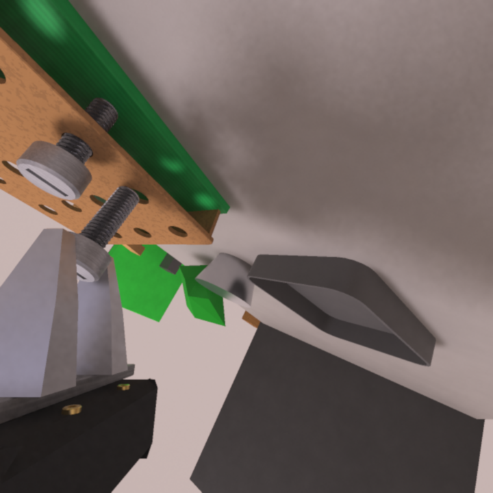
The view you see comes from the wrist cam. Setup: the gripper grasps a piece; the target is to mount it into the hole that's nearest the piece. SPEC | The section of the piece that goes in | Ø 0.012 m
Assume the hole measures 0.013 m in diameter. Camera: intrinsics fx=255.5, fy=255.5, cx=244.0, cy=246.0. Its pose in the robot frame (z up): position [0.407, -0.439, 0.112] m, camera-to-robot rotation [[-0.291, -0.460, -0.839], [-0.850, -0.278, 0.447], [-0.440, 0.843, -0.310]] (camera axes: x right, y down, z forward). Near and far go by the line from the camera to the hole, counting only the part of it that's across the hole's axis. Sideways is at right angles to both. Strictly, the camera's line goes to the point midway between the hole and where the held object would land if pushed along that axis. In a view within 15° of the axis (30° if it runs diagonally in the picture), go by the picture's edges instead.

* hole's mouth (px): (137, 196)
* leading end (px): (129, 194)
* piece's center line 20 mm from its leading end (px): (106, 222)
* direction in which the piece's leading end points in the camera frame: [0.26, -0.78, 0.57]
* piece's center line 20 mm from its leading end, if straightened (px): (110, 226)
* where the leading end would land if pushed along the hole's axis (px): (130, 191)
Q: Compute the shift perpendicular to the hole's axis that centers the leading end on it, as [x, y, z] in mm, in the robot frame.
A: [-4.1, -1.0, 0.0]
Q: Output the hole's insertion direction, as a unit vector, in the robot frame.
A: [-0.04, 0.21, -0.98]
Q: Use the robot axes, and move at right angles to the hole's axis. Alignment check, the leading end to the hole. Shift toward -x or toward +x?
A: -x
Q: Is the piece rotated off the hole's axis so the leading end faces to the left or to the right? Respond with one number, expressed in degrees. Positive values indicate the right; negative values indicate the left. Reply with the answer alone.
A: 5.8
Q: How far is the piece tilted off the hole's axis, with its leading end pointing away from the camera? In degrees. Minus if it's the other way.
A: 7.7
